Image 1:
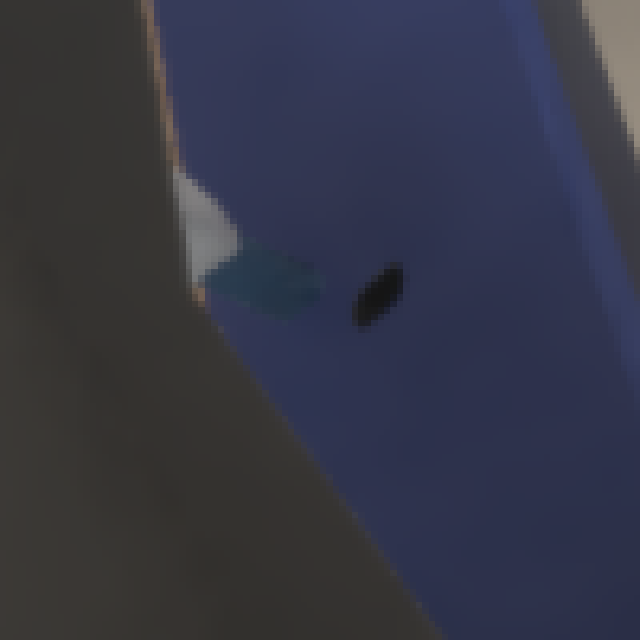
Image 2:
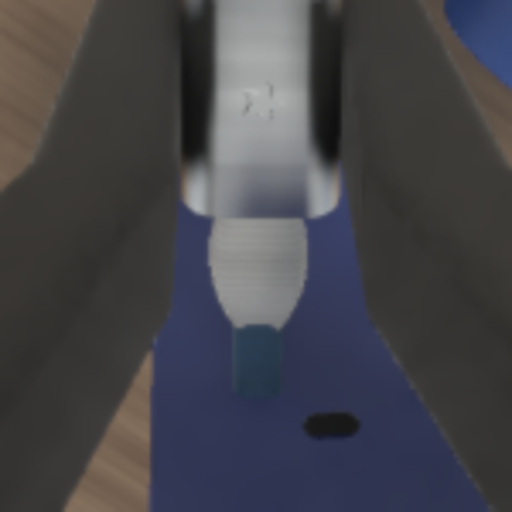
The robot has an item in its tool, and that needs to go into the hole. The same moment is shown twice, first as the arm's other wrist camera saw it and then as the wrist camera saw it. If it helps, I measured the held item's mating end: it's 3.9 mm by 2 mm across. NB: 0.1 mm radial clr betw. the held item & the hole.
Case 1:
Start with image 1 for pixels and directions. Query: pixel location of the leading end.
(300, 296)
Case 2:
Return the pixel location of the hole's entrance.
(378, 296)
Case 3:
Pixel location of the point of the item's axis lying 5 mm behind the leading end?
(228, 264)
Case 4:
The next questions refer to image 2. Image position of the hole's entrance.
(331, 425)
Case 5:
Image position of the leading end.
(257, 388)
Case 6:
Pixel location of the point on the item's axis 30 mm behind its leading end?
(260, 28)
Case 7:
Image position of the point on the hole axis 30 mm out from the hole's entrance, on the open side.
(312, 63)
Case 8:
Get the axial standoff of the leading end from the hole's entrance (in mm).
0 mm
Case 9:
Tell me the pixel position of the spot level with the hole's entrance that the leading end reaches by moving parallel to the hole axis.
(257, 391)
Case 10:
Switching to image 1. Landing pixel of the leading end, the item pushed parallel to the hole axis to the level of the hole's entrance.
(304, 298)
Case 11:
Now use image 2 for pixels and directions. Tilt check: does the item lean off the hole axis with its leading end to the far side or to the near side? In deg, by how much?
near side, 2.4°
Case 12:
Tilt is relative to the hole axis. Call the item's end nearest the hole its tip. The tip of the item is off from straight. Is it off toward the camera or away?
toward
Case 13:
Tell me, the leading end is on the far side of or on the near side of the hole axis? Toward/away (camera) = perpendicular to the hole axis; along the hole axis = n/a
far side
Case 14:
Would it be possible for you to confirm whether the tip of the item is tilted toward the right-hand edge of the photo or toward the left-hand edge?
It is tilted toward the left-hand edge.
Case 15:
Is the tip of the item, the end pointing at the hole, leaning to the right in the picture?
No
